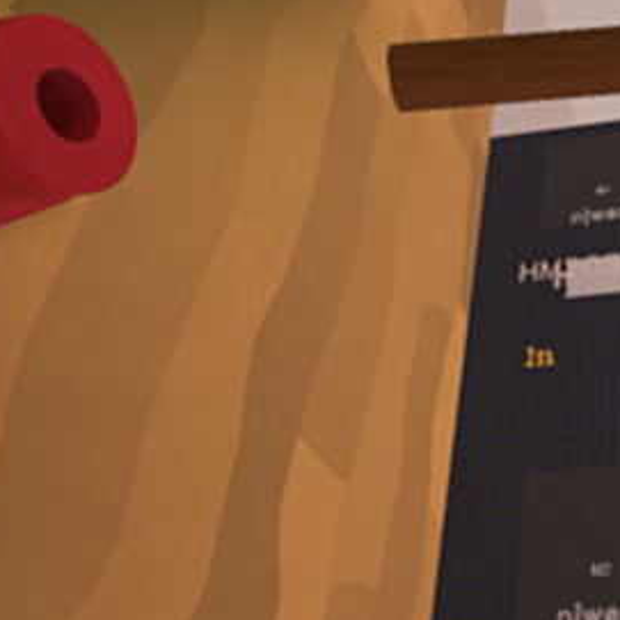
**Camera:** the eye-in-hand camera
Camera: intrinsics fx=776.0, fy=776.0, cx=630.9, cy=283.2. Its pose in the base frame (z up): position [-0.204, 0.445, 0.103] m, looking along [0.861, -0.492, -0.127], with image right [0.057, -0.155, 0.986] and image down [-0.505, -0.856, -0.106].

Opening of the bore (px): [70, 105]
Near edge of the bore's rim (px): [39, 109]
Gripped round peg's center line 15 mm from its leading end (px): [510, 69]
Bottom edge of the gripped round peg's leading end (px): [402, 112]
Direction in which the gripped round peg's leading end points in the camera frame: [-1.00, 0.09, -0.03]
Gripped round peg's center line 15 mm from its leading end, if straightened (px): [506, 62]
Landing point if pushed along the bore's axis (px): [88, 123]
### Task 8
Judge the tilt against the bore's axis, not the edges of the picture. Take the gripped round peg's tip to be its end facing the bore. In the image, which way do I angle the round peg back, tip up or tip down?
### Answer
Tip down
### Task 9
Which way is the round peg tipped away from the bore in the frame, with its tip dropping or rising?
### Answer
rising
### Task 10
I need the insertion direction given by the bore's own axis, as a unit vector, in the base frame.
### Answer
[0.00, 0.00, -1.00]
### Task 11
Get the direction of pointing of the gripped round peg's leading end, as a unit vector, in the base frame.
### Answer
[-0.13, 0.09, -0.99]
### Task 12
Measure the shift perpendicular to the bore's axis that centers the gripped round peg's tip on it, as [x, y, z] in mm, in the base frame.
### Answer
[-1.5, 3.1, 0.0]
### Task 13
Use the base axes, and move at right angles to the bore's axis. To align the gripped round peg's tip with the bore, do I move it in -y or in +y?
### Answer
+y
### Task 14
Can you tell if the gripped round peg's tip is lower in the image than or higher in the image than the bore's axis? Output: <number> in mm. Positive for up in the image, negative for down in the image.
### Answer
-2.7
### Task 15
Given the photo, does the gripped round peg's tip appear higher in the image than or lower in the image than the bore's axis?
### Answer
Lower
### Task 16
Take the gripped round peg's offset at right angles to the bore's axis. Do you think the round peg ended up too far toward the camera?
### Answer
No
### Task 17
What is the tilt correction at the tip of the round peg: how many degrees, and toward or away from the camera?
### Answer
9° away from the camera
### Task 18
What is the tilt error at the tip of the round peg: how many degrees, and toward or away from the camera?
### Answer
9° toward the camera
